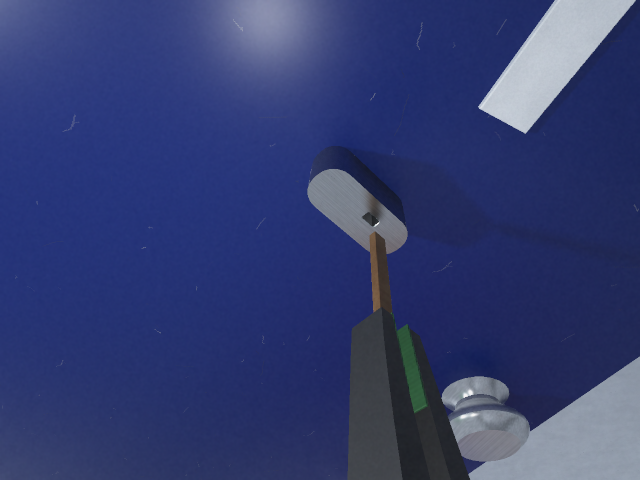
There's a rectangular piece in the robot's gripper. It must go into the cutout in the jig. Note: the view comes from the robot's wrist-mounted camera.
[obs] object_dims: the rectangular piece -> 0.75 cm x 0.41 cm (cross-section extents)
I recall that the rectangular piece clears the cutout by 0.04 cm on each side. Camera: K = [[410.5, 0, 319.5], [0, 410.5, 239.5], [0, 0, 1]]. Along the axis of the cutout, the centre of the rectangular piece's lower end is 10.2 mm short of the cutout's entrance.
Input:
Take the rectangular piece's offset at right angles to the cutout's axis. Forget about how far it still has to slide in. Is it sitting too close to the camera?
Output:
No
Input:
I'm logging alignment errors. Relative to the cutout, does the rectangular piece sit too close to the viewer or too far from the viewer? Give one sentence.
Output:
It sits too far from the viewer.
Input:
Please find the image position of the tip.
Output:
[377, 237]
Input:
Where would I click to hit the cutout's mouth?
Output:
[370, 219]
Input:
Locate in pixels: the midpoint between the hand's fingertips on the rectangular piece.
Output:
[385, 329]
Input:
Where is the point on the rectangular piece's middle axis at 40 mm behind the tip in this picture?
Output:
[381, 294]
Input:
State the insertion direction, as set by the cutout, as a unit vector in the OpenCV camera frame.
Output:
[0.07, -0.59, 0.80]
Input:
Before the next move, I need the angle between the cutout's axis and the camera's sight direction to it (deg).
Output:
33.6°
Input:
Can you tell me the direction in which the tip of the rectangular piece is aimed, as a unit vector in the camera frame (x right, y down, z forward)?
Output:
[0.07, -0.59, 0.80]
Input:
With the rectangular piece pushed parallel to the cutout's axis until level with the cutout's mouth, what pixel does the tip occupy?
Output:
[376, 225]
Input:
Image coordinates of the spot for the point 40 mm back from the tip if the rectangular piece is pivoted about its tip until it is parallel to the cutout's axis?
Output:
[381, 294]
